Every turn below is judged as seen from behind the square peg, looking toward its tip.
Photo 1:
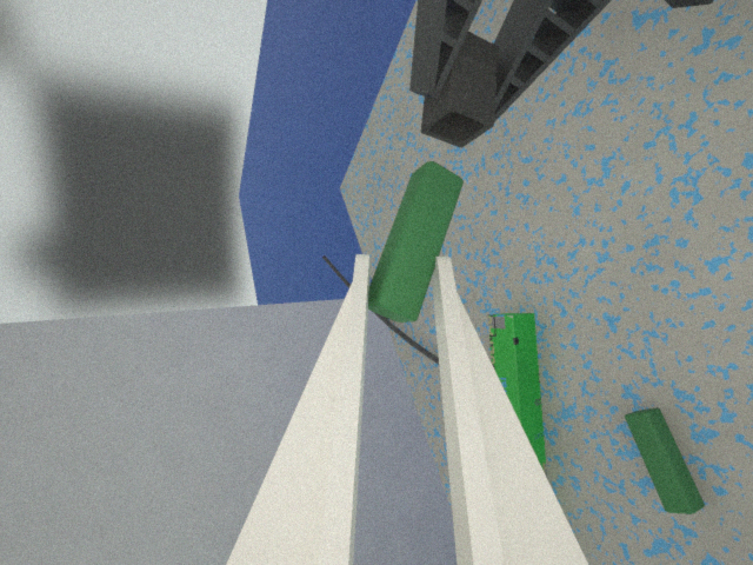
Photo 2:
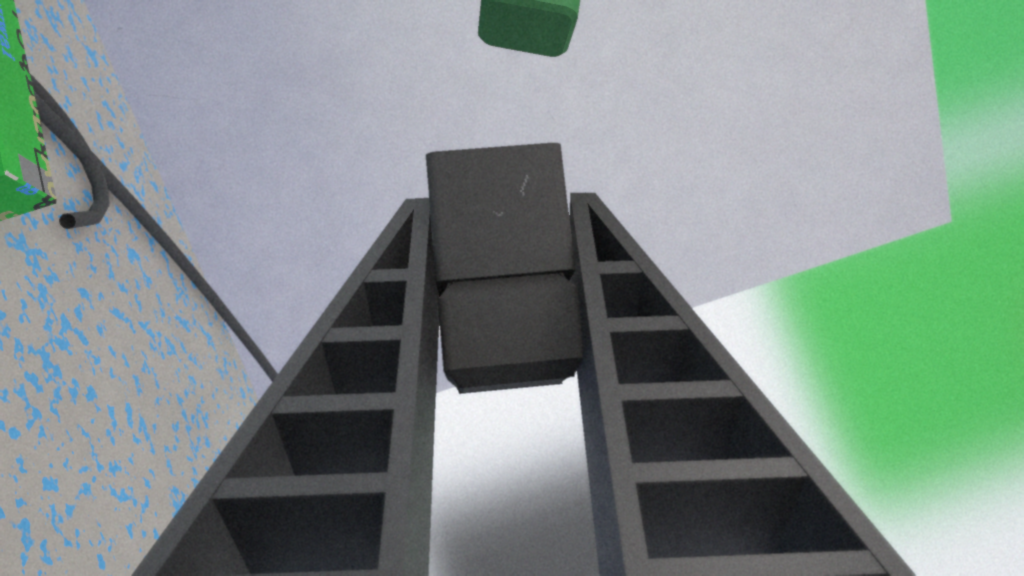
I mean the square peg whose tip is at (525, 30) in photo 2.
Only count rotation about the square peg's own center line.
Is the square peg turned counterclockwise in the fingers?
No
